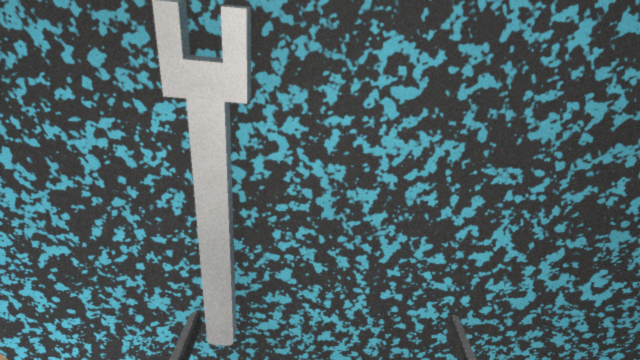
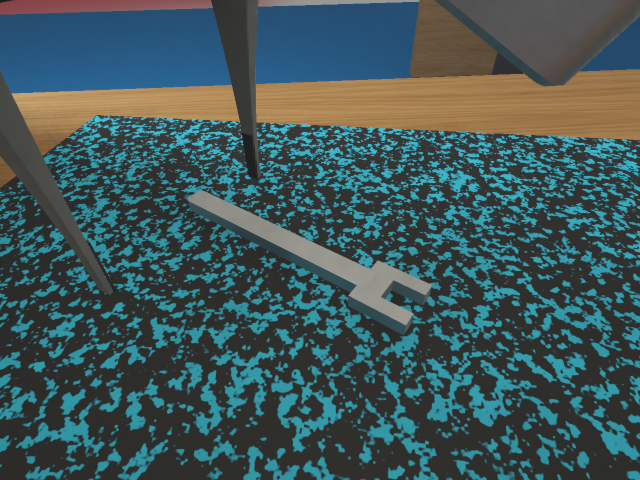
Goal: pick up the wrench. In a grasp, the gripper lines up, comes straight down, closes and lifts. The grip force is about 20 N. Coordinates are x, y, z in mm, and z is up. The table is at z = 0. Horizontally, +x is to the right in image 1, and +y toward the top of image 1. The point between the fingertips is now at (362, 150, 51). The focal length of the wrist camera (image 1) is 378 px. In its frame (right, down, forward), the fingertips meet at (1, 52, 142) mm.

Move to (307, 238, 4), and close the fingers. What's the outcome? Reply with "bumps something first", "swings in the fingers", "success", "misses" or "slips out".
success

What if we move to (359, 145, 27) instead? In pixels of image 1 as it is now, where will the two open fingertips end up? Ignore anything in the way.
(212, 282) and (423, 284)
